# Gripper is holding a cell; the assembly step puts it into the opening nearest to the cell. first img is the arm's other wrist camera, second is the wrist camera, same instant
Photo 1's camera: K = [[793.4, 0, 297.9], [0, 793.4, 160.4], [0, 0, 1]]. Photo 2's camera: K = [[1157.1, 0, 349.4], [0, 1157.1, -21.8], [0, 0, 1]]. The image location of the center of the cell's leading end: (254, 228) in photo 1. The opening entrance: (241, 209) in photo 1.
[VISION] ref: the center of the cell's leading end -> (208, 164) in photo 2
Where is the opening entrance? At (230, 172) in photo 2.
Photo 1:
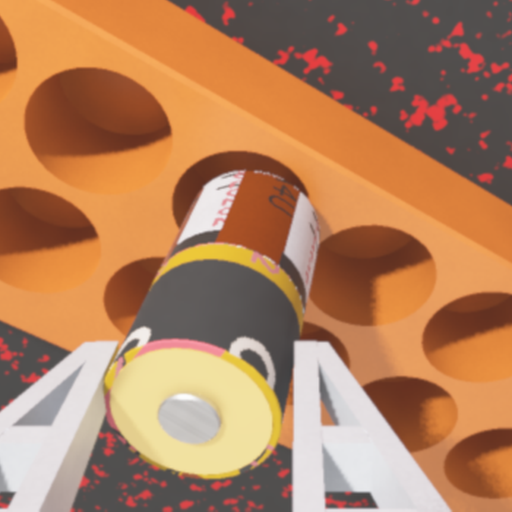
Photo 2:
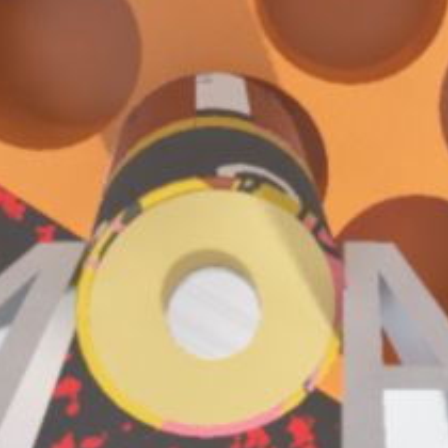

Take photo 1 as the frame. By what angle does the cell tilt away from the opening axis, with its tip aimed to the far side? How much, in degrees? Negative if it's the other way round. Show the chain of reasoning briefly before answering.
If it were straight, the cell would be seen about 38° from end-on
It's seen about 33° from end-on
Its back end leans 38 - 33 = 5° to the near side, so its tip points to the far side
Final answer: 5
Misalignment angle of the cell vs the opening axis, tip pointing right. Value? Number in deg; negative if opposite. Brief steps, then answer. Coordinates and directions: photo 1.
Tip at (254, 228)
50 mm back along its center line: (190, 414)
If it were straight, that would be at (228, 441)
The difference has a component of 41.6 px left
At about 7.05 px/mm, that's 41.6 / 7.05 = 5.9 mm
Its back end leans asin(5.9 / 50) = 7° that way, so its tip points right
Final answer: 7
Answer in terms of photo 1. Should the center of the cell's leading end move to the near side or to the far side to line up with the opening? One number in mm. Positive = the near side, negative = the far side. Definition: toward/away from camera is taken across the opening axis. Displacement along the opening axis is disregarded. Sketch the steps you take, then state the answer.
Tip at (254, 228), opening at (241, 209)
Gap along the axis ≈ 3.6 mm
Pushed straight in, it lands at (255, 217)
Its miss has a component of 5.8 px to the far side
Scale that way ≈ 4.01 px/mm
Offset = 5.8 / 4.01 = 1.4 mm
Final answer: 1.4
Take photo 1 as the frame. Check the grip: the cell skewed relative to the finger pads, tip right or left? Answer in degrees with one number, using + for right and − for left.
8
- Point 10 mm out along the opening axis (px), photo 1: (237, 241)
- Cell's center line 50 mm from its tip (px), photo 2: (213, 309)
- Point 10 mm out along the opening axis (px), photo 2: (224, 186)
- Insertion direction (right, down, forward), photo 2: [-0.03, -0.02, 1.00]
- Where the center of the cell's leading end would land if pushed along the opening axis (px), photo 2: (210, 159)
